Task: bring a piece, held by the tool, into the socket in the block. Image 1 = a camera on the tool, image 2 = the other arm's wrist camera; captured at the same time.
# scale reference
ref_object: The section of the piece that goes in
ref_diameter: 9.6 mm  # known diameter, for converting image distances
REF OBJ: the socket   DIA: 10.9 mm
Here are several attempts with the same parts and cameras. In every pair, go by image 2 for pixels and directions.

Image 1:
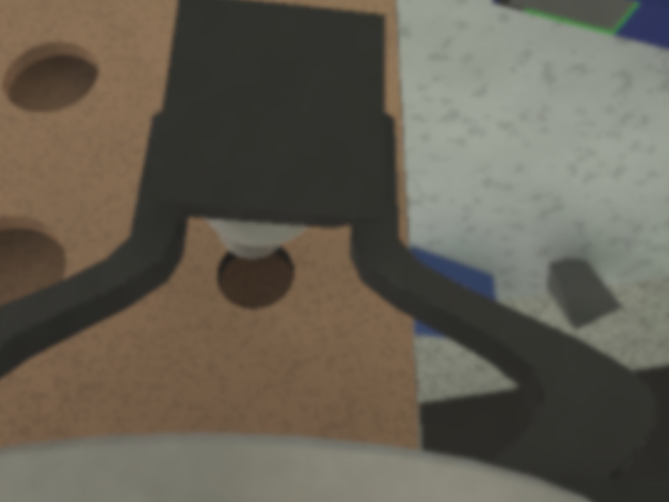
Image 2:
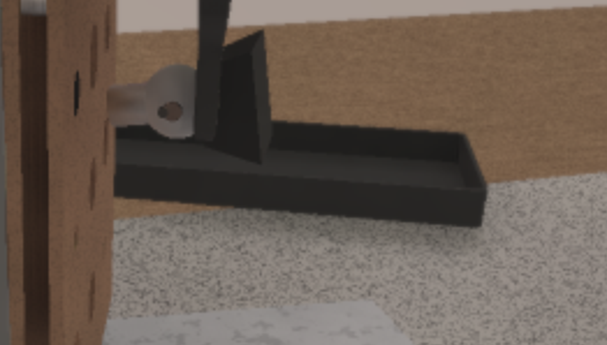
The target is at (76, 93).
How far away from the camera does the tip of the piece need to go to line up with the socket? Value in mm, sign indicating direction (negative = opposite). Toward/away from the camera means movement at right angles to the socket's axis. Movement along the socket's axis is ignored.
-1
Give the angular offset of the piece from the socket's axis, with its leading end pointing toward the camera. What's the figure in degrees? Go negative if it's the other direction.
-11
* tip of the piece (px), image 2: (111, 105)
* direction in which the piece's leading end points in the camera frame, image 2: [-0.94, 0.03, 0.33]

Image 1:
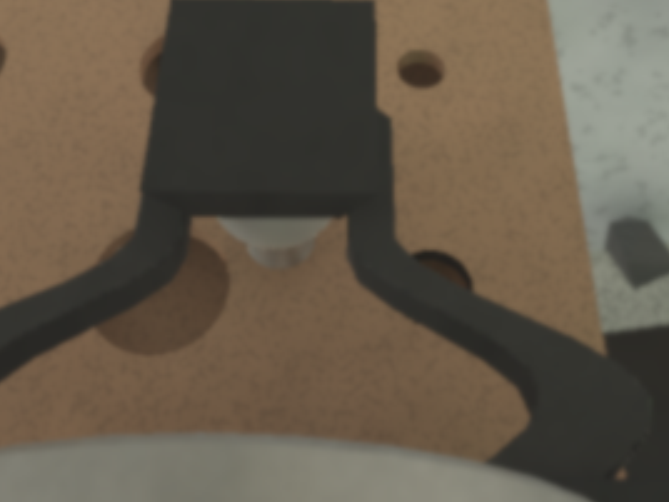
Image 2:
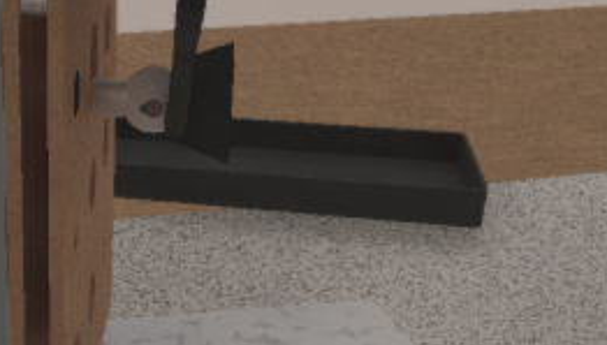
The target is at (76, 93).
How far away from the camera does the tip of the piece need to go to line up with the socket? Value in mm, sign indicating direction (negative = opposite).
-21
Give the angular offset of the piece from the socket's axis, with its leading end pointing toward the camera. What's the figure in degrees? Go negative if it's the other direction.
0
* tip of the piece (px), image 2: (91, 96)
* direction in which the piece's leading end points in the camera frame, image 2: [-0.99, -0.05, 0.13]

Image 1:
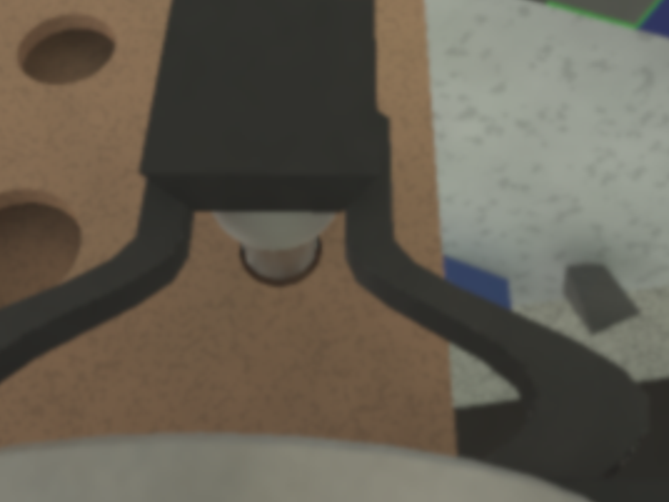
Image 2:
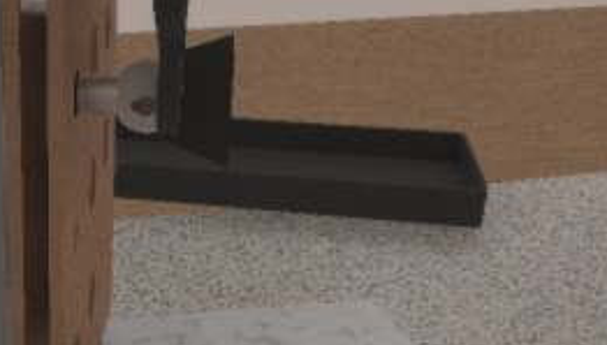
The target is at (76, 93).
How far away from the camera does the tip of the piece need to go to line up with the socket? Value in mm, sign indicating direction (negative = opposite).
0
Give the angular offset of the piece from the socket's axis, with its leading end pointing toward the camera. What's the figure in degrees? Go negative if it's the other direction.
0
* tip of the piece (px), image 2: (79, 93)
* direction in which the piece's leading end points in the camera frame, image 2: [-0.99, -0.05, 0.13]

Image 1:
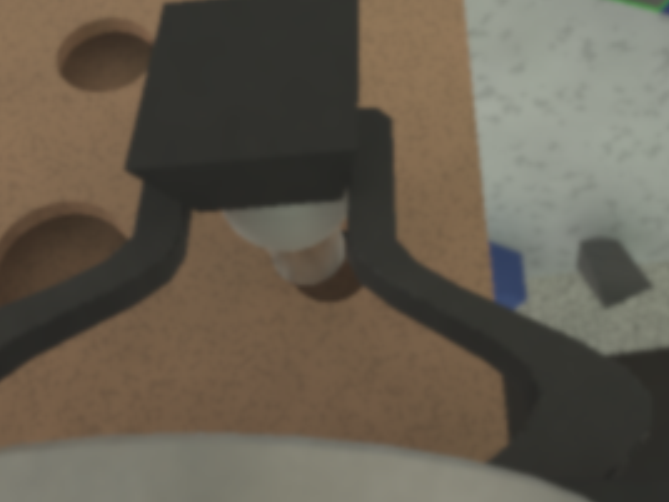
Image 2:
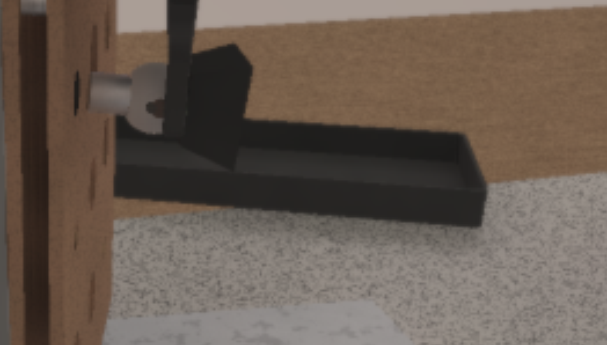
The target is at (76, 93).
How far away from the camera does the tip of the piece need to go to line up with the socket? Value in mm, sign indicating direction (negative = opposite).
-2
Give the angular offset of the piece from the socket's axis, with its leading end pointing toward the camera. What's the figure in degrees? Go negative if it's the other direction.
11
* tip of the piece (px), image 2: (88, 91)
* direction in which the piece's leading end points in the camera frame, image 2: [-0.99, -0.09, -0.06]

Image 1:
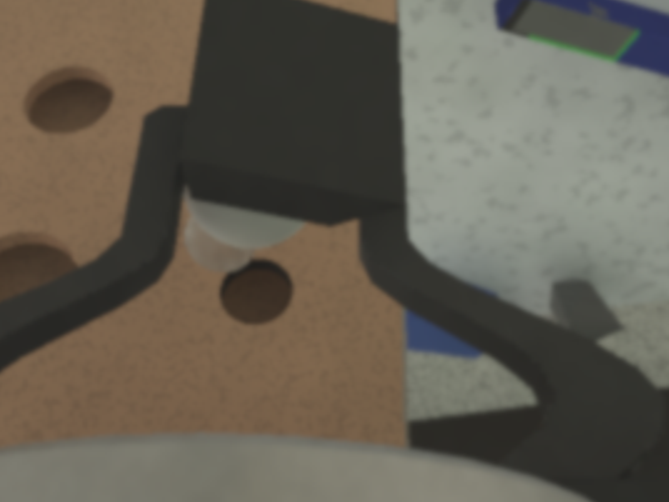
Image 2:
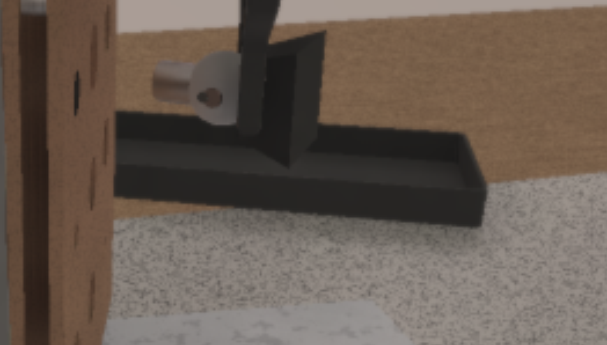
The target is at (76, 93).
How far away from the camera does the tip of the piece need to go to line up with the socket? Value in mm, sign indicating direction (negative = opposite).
-3
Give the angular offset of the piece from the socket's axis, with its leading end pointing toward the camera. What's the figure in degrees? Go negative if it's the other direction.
-19
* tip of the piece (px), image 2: (159, 80)
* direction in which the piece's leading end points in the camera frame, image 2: [-0.88, -0.17, 0.44]

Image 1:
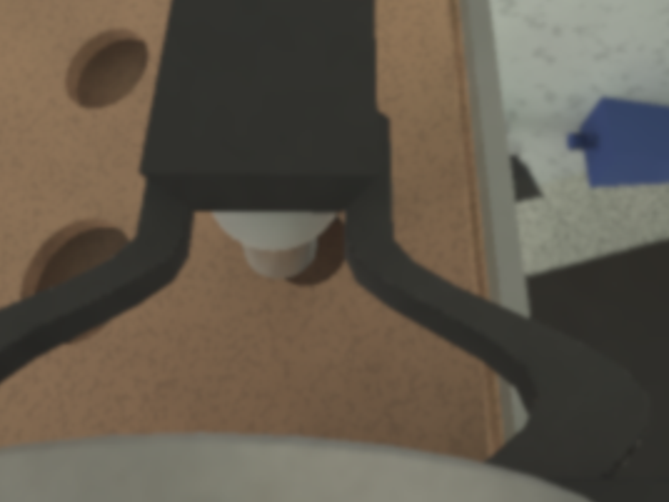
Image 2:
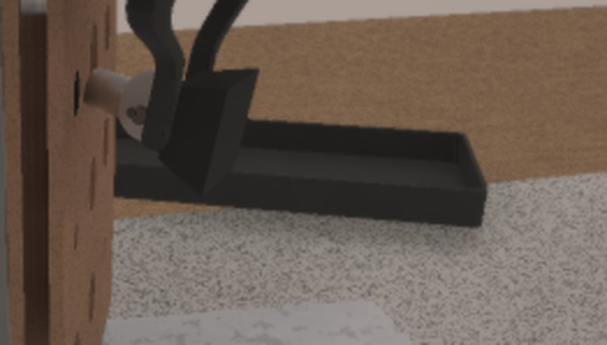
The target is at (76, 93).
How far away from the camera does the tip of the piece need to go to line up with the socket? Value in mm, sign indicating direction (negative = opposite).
-3
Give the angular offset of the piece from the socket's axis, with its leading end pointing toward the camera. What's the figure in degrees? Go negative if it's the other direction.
-16
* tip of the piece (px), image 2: (92, 87)
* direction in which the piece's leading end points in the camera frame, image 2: [-0.88, -0.33, 0.35]
